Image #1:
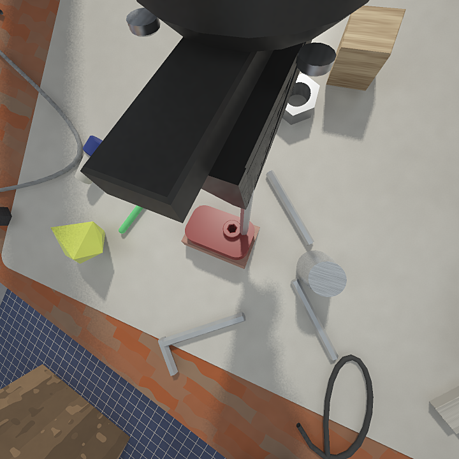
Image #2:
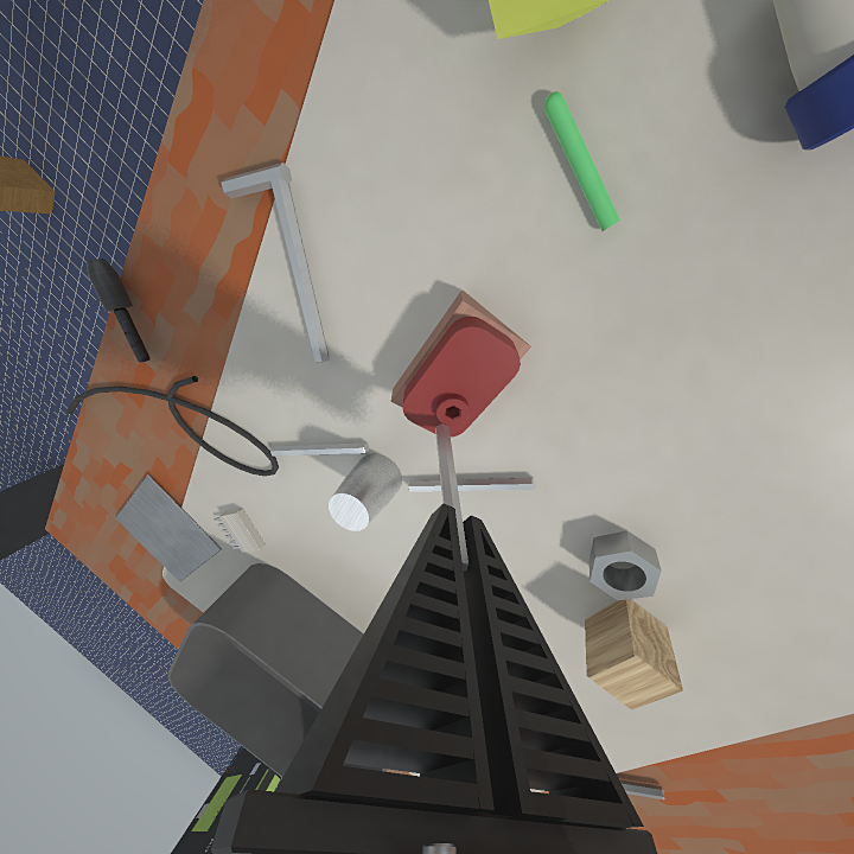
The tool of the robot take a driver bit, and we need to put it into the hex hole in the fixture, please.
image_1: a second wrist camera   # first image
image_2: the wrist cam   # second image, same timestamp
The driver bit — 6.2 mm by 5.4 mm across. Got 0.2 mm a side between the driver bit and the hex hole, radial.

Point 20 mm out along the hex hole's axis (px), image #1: [230, 217]
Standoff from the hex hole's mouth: 0.3 mm
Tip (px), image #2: [442, 428]
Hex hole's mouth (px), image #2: [452, 413]
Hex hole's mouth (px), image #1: [232, 228]
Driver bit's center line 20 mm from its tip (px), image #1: [245, 219]
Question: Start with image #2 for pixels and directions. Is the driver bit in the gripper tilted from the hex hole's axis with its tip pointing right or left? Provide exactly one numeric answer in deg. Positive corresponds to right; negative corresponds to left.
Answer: -3
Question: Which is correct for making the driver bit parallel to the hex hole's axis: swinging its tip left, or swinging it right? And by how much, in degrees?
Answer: 3° right
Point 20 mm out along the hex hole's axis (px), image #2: [455, 445]
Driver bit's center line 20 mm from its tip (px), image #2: [446, 462]
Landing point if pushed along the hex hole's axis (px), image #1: [243, 231]
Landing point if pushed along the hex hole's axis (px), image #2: [442, 428]
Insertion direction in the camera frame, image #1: [0.05, 0.35, 0.94]
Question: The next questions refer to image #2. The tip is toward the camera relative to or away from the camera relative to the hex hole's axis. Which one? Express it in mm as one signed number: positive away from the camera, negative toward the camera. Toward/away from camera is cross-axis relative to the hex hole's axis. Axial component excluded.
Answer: 7.5
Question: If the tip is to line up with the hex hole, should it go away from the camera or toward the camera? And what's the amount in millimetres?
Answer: 7.5 mm toward
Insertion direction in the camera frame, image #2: [0.00, -0.62, 0.78]
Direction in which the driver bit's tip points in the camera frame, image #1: [0.03, 0.40, 0.91]
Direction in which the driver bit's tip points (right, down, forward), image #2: [-0.05, -0.65, 0.76]
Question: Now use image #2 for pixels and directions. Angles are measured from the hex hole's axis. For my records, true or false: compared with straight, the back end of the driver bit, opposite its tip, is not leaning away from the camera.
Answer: False
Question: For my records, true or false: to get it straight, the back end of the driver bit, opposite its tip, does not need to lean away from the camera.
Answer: True
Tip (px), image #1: [243, 231]
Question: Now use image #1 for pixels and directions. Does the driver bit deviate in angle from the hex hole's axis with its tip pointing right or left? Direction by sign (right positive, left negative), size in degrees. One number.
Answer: -2
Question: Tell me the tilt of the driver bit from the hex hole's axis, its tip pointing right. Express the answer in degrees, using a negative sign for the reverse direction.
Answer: -2
